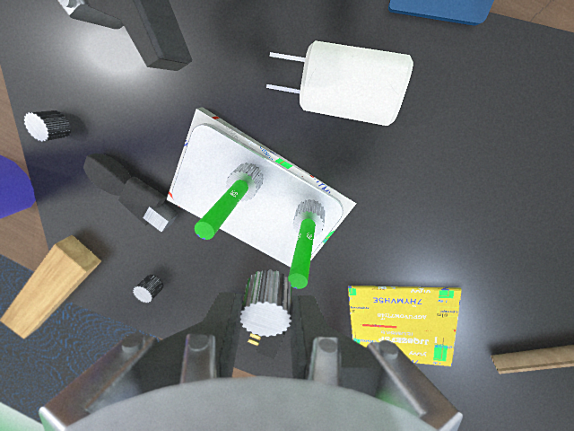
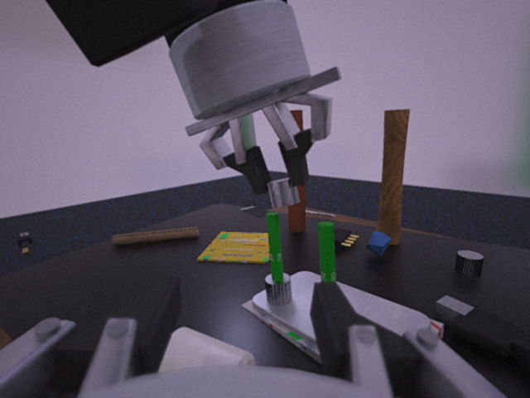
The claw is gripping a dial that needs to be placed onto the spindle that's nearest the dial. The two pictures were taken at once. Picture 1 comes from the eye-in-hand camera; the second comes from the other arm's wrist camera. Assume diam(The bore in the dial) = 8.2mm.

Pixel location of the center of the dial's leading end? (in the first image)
[269, 286]
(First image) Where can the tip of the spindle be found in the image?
[297, 281]
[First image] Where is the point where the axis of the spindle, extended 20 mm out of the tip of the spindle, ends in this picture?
[289, 323]
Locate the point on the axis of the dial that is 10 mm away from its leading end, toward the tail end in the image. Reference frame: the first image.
[266, 308]
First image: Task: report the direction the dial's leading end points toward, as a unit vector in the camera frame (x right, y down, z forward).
[0.03, -0.50, 0.87]
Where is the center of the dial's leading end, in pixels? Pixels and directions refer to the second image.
[286, 204]
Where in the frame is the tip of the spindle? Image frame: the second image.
[272, 213]
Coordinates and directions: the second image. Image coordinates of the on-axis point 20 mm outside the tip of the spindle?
[269, 182]
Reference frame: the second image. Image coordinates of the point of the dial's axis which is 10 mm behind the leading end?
[282, 187]
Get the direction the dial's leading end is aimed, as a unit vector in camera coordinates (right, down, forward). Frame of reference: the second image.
[0.21, 0.97, 0.11]
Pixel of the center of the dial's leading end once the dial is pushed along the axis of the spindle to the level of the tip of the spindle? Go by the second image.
[286, 214]
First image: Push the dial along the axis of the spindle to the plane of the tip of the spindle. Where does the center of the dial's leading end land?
[272, 275]
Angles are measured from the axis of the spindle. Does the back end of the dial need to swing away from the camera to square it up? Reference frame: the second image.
No
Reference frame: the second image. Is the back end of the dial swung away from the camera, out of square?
Yes
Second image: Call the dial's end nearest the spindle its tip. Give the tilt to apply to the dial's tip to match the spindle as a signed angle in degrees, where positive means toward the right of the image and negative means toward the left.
-7°
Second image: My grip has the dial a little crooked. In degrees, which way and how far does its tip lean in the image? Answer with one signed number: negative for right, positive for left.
-7°
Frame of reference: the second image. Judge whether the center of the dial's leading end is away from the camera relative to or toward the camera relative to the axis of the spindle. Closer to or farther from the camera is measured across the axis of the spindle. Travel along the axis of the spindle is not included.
toward
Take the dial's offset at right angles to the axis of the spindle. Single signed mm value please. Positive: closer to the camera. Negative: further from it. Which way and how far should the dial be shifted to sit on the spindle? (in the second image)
-5
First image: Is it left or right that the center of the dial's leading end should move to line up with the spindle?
right
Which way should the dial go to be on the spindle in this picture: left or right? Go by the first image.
right
